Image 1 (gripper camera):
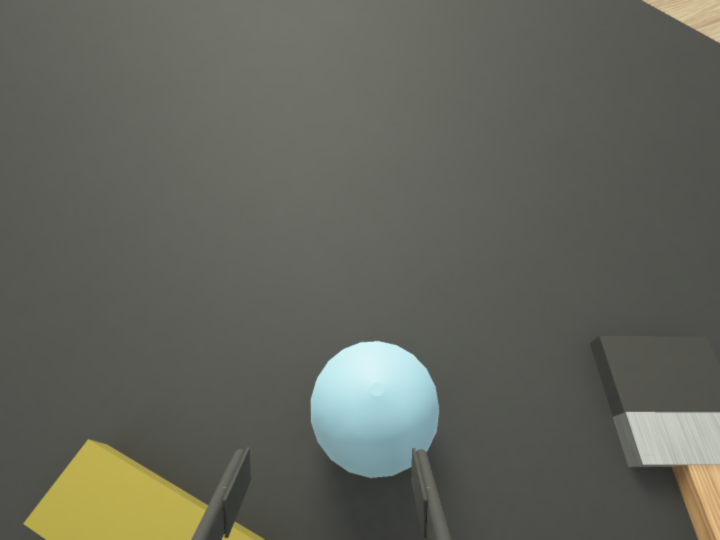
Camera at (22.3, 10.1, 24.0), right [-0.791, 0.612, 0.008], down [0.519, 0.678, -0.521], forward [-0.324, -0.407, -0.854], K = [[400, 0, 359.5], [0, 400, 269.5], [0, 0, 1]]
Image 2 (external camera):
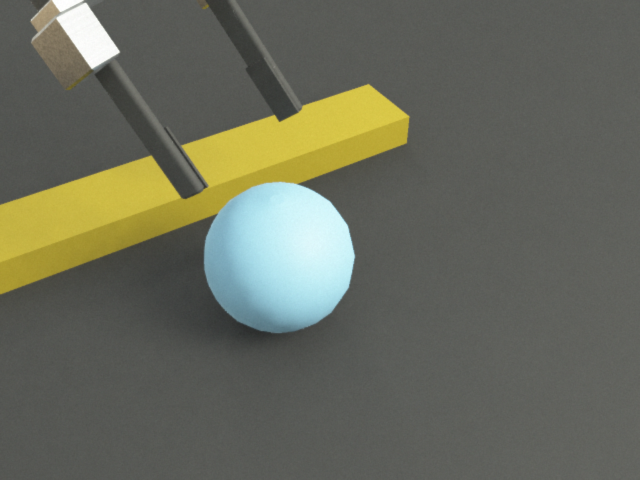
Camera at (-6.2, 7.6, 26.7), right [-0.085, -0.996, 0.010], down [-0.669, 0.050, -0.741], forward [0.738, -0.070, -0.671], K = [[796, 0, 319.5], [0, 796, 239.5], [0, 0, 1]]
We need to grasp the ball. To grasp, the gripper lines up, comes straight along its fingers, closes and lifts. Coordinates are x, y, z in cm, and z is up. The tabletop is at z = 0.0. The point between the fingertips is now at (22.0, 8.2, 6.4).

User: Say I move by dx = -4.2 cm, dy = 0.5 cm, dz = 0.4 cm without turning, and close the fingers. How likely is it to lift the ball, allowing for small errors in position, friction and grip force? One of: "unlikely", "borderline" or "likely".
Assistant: unlikely

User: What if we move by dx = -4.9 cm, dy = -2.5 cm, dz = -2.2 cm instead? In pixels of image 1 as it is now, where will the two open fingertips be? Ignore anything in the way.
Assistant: (320, 360) and (445, 360)

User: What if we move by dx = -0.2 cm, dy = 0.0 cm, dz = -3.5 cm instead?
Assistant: (271, 468) and (406, 468)
